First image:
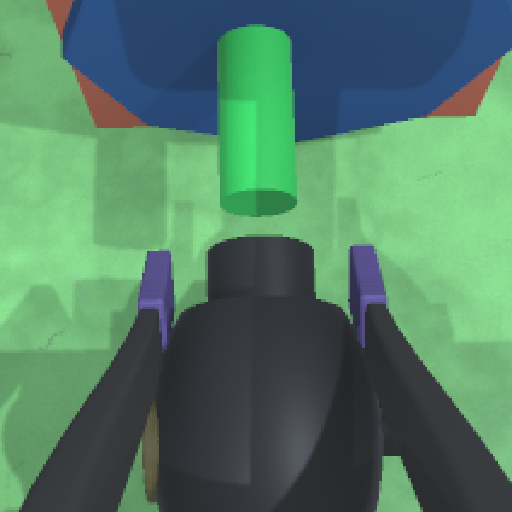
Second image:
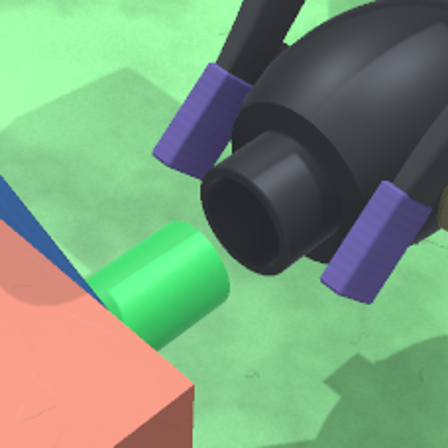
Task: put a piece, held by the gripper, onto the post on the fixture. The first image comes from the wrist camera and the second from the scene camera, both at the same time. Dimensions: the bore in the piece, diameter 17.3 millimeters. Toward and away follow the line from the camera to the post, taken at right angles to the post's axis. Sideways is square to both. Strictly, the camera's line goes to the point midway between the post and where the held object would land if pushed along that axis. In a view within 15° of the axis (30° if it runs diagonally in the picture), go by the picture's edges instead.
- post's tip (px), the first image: (258, 203)
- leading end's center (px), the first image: (260, 251)
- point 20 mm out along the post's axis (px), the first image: (261, 298)
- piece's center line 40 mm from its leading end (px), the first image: (265, 457)
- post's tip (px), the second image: (195, 262)
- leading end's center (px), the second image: (242, 222)
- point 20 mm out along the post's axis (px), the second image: (278, 203)
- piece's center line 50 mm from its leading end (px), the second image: (429, 90)
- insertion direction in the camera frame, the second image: [-0.70, 0.42, -0.57]
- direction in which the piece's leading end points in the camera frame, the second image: [-0.70, 0.42, -0.57]
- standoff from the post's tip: 11.0 mm
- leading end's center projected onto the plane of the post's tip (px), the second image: (196, 255)
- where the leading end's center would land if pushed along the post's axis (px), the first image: (258, 200)

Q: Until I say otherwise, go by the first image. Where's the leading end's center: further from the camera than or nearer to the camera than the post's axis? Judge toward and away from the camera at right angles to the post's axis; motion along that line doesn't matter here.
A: nearer

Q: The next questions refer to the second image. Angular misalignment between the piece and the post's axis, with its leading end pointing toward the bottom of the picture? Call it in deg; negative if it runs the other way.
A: 0

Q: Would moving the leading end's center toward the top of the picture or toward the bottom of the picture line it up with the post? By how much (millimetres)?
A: down, 1.0 mm
